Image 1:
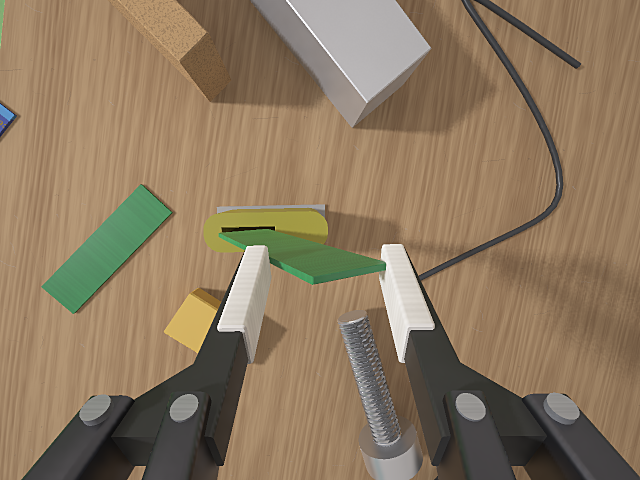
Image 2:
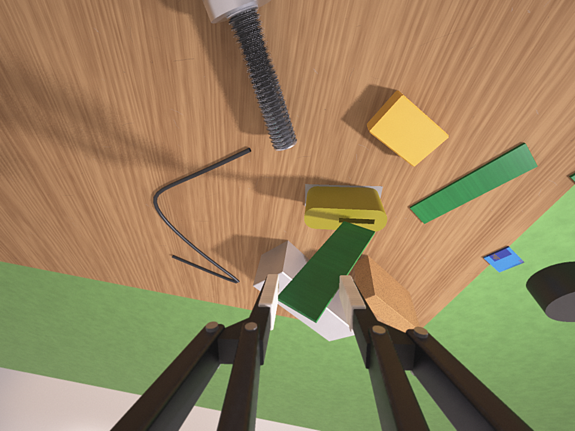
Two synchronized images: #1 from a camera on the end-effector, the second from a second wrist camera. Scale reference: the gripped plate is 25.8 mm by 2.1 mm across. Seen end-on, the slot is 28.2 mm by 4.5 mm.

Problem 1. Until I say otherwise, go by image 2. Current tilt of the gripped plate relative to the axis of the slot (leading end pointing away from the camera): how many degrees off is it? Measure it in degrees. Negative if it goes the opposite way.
+9
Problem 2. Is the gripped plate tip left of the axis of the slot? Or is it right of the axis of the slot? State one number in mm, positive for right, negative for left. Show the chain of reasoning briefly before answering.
Leading end at [359, 227], slot at [356, 221]
Gap along the axis ≈ 7.7 mm
Pushed straight in, it lands at [357, 221]
Its miss has a component of 1.4 px right
Scale that way ≈ 1.27 px/mm
Offset = 1.4 / 1.27 = 1.1 mm
Final answer: +1.1
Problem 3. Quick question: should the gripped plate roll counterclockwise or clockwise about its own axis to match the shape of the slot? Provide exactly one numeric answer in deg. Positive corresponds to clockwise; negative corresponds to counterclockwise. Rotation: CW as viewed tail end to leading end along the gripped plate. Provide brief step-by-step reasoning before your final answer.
Across its leading end, its midline runs from [343, 221] to [375, 232]
Matched to the slot, that would run from [343, 222] to [375, 232]
So it's rolled about 0°
Final answer: 0
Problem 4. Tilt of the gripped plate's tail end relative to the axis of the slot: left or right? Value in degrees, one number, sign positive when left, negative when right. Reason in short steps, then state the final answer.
Leading end at [359, 227]
50 mm back along its center line: [330, 264]
If it were straight, that would be at [368, 274]
The difference has a component of 35.5 px left
At about 1.6 px/mm, that's 35.5 / 1.6 = 22.2 mm
Its tail end leans asin(22.2 / 50) = 26° that way, so its leading end points right
Final answer: +26
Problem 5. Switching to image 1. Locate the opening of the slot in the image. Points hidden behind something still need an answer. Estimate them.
[248, 231]
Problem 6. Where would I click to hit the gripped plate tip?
[243, 232]
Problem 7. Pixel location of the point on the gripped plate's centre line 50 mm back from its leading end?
[286, 248]
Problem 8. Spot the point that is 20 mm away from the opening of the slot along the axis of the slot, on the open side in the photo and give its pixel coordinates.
[242, 236]
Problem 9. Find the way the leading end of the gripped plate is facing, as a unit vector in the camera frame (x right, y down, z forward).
[-0.53, -0.14, 0.84]
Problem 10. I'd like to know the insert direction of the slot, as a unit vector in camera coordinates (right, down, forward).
[-0.07, -0.15, 0.99]
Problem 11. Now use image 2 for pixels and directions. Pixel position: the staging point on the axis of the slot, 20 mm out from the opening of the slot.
[359, 236]
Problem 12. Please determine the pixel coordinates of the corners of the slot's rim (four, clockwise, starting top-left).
[339, 218], [374, 219], [373, 224], [338, 222]
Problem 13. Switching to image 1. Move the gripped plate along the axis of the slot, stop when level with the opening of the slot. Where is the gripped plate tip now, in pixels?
[246, 230]
